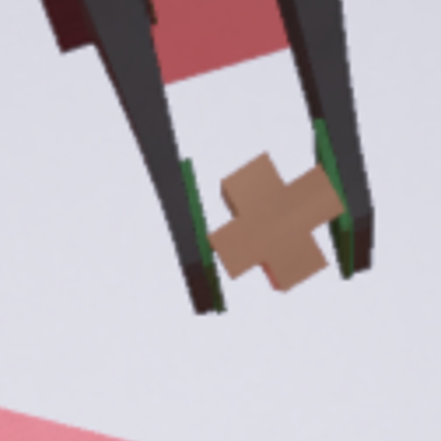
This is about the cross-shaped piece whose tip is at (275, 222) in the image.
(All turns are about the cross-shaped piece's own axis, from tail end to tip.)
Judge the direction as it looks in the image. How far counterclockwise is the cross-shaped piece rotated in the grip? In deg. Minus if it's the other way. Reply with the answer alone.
17
